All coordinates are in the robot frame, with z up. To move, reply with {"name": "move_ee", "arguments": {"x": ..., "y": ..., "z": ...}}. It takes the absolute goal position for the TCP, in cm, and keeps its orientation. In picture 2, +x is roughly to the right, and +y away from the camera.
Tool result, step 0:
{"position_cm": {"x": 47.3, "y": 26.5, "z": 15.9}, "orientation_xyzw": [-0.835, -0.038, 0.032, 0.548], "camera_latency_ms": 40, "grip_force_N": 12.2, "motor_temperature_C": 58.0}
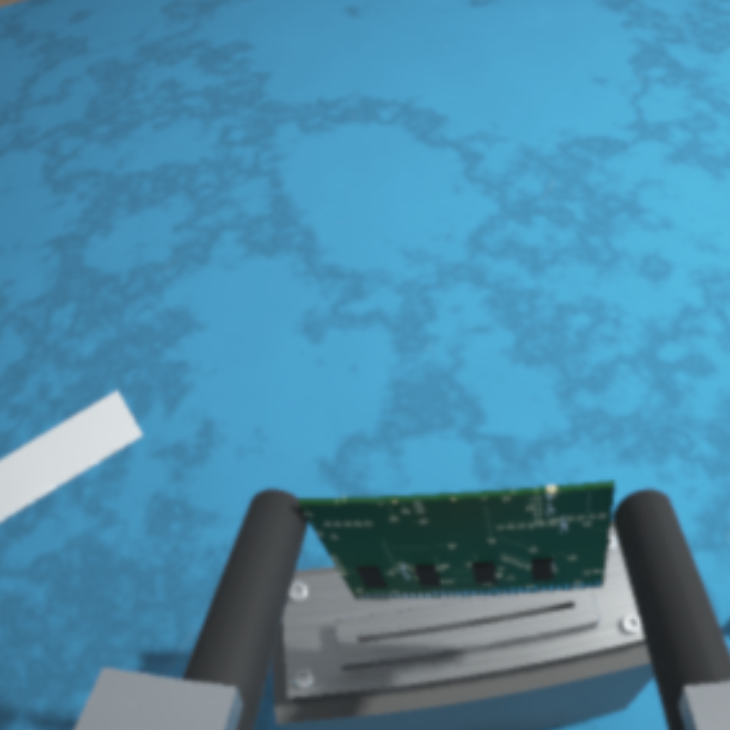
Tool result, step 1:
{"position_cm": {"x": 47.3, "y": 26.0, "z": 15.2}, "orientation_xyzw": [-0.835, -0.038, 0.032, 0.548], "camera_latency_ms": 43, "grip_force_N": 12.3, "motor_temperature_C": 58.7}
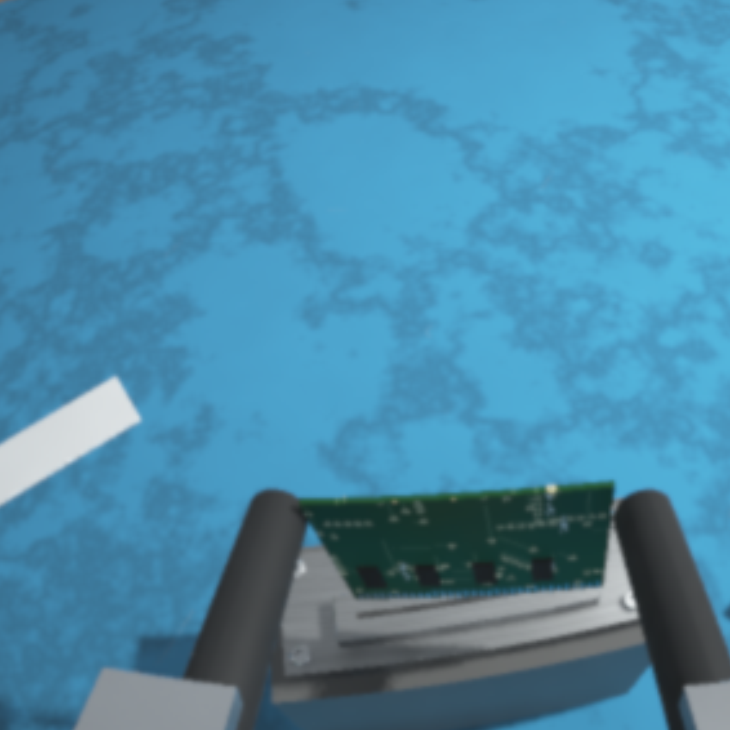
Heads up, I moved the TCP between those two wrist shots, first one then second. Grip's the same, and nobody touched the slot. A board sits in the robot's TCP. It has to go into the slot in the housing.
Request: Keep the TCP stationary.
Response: {"name": "move_ee", "arguments": {"x": 47.3, "y": 26.0, "z": 15.2}}
